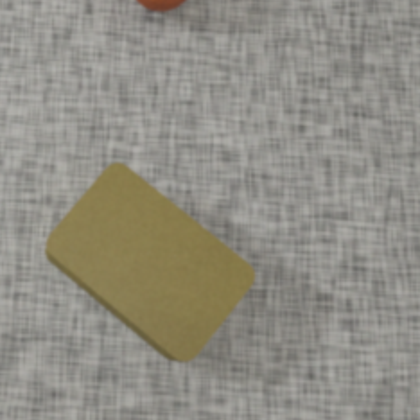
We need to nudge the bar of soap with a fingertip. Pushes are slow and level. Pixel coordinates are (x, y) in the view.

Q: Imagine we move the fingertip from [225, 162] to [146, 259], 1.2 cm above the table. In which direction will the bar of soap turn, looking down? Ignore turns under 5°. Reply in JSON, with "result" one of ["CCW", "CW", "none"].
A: {"result": "none"}
